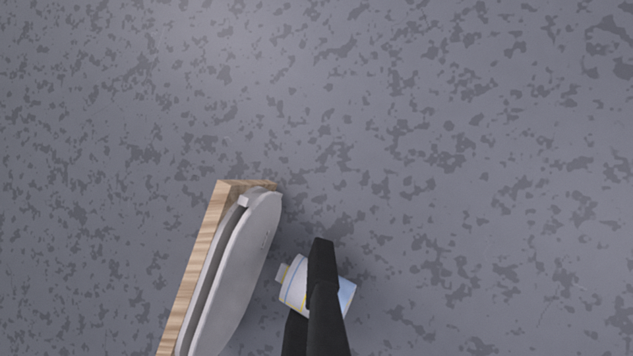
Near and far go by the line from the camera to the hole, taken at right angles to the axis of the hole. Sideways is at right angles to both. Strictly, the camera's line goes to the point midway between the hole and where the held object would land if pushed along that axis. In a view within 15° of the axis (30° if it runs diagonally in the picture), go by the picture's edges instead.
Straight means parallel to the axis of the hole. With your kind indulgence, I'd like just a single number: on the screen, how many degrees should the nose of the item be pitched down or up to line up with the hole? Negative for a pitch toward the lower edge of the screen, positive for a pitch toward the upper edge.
-3°

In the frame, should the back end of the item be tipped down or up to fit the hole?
up

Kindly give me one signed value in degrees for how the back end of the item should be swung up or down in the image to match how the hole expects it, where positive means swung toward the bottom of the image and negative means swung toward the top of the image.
-3°

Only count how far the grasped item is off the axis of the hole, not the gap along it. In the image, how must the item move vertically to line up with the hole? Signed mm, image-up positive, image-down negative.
+8 mm

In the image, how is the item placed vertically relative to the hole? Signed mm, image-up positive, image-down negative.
-8 mm

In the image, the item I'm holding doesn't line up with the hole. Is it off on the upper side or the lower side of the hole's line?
lower

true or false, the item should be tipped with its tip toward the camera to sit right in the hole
true

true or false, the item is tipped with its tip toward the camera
false

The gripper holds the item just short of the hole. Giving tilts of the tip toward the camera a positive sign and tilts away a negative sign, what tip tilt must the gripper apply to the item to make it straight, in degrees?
+8°
